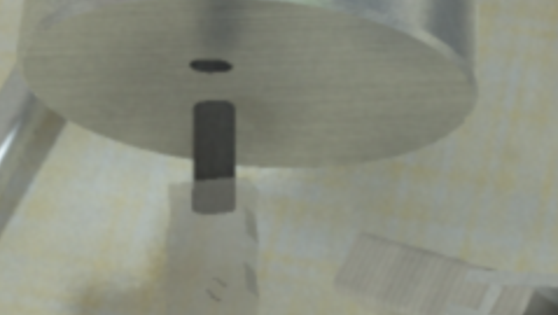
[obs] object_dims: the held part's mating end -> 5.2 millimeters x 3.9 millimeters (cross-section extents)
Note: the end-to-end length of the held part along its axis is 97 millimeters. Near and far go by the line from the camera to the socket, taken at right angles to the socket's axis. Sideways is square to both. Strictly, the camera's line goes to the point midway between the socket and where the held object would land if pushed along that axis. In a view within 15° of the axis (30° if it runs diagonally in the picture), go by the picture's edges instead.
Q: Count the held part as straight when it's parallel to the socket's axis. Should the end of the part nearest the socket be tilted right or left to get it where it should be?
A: right
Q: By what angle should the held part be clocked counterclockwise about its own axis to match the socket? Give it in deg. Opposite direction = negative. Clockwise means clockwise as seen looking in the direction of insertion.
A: 1
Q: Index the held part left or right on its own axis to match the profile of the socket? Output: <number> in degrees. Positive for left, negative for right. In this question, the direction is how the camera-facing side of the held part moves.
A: 1
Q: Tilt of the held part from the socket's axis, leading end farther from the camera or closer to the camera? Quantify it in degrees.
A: Farther, 1°
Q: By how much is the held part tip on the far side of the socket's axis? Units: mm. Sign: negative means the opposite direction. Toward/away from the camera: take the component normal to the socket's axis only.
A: 3
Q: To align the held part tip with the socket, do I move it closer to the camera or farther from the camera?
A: Closer
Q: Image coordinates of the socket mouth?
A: (210, 66)
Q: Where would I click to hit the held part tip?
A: (214, 105)
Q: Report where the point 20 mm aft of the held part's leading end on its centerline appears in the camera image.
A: (213, 253)
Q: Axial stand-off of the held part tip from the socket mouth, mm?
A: 4 mm
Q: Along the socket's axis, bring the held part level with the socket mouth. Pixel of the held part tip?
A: (216, 75)
